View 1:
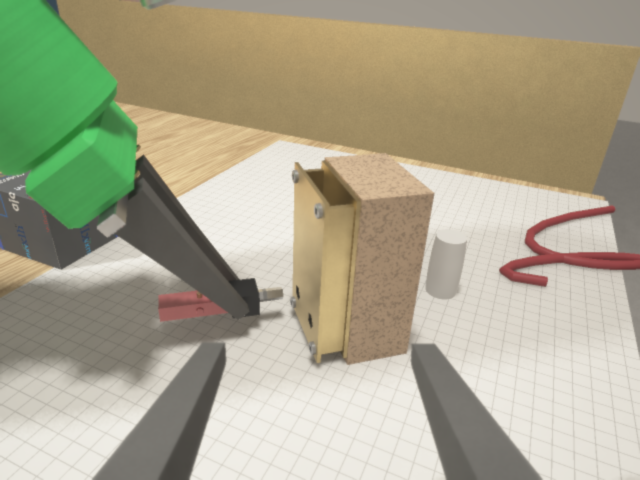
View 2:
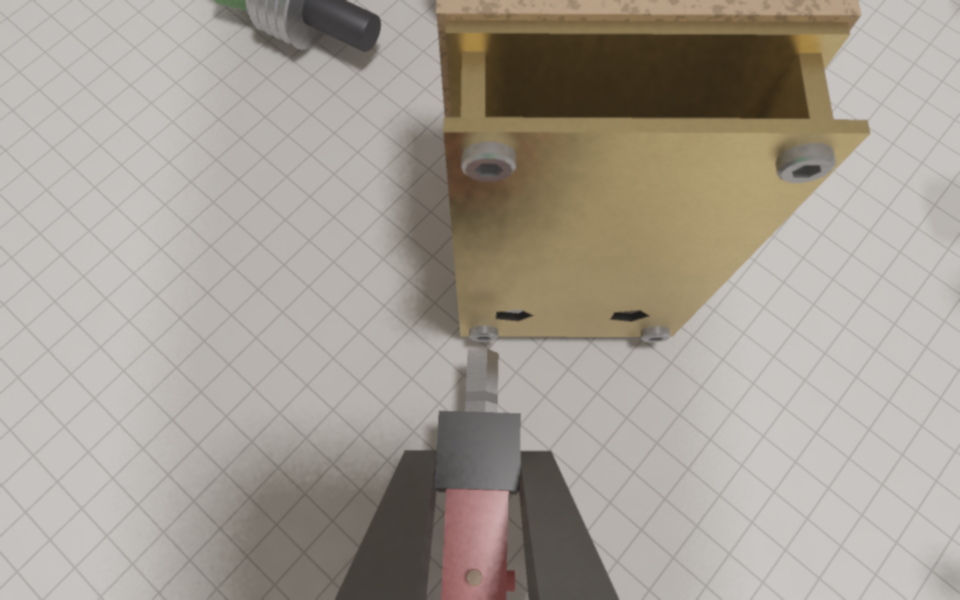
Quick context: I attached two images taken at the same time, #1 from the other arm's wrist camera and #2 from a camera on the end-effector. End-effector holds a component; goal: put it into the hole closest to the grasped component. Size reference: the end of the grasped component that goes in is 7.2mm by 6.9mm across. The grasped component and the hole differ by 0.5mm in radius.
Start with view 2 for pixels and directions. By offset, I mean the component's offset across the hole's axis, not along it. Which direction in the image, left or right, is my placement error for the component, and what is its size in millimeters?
Left, 6.9 mm
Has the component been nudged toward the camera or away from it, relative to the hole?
Away from it
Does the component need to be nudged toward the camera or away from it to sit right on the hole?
Toward it
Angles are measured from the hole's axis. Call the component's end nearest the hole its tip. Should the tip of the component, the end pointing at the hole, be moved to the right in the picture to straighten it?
No
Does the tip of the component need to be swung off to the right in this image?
No.
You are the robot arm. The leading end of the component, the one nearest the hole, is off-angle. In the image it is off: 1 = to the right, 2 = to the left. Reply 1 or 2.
1
